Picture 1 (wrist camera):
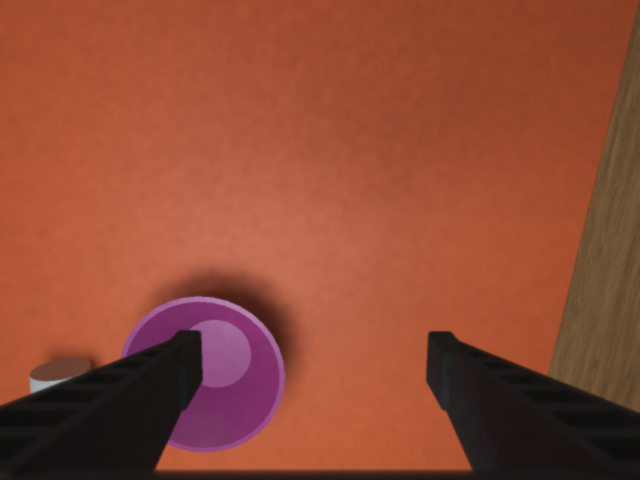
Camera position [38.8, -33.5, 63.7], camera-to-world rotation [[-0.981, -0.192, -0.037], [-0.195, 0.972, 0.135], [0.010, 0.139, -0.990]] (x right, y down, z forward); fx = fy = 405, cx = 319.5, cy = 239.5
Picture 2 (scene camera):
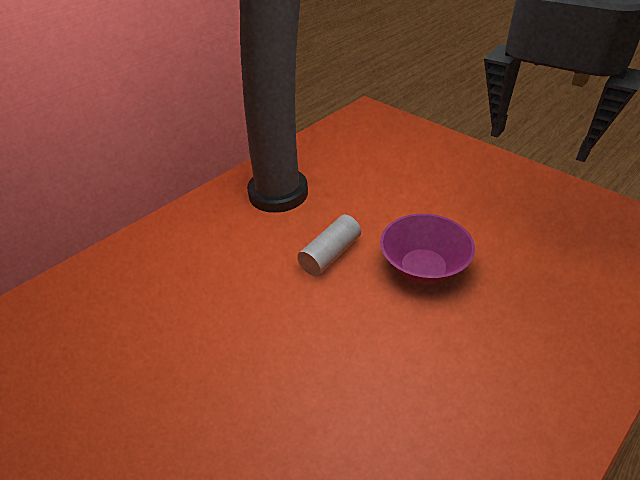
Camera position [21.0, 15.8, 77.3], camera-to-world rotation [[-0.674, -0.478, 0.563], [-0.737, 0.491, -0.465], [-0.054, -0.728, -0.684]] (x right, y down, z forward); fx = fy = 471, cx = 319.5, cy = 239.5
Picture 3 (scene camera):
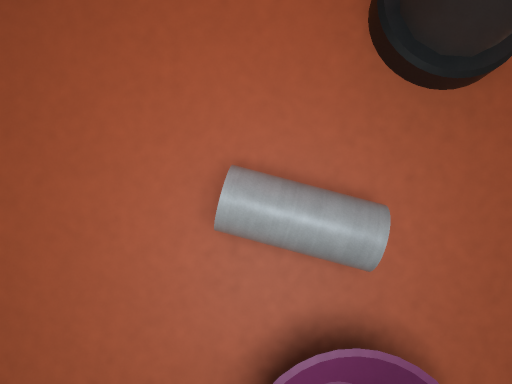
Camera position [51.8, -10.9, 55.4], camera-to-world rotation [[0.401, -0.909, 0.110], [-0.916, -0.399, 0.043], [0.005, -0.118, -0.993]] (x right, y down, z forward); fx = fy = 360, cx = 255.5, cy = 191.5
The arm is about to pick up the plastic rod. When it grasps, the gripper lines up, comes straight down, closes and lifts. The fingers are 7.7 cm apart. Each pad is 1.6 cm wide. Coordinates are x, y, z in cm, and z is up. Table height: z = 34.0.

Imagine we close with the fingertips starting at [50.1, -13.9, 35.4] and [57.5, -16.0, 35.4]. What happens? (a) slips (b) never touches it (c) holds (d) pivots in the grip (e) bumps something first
c
